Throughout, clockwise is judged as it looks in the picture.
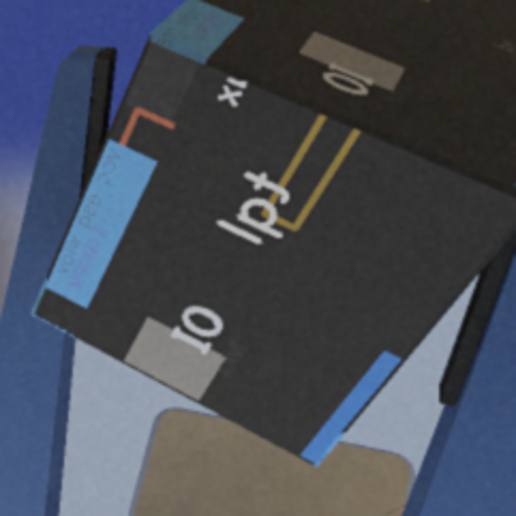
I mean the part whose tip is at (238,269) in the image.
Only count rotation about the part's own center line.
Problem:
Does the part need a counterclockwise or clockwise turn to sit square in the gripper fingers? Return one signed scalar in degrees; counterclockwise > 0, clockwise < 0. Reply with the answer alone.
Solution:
+17
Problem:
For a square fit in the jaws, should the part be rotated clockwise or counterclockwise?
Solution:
counterclockwise
